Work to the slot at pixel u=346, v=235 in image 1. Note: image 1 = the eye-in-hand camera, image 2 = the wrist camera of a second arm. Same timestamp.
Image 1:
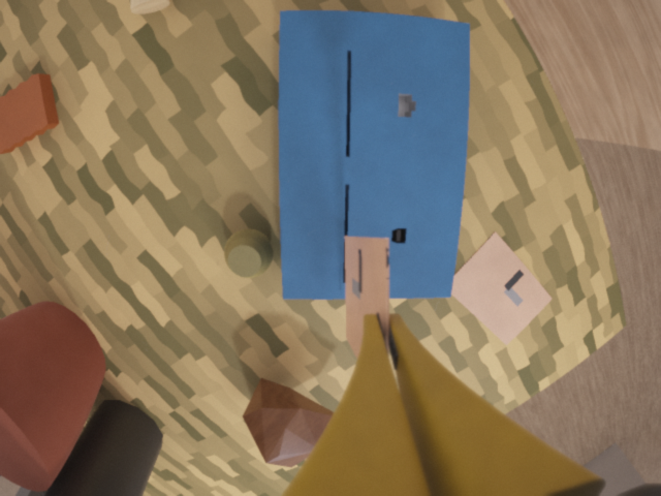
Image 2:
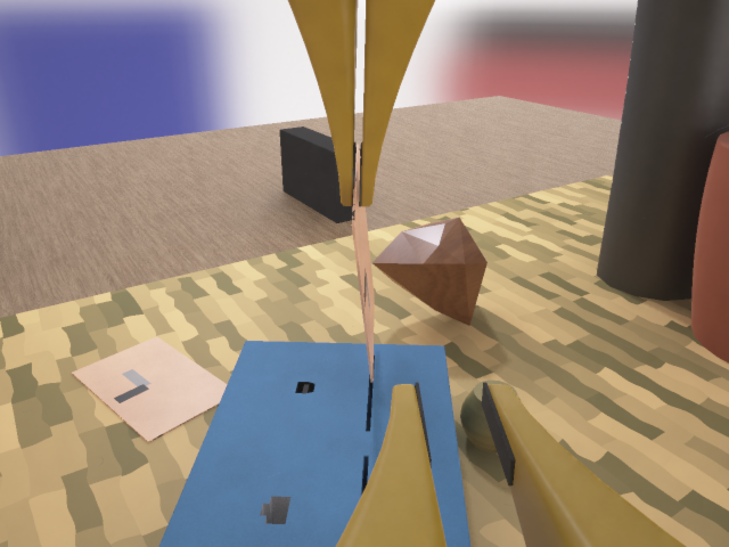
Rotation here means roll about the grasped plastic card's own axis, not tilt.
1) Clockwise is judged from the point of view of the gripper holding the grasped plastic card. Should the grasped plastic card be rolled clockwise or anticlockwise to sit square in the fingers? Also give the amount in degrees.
clockwise, 1°
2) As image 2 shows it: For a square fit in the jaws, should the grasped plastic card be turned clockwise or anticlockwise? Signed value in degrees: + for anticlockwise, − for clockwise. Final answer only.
-1
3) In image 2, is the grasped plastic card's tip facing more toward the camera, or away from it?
away
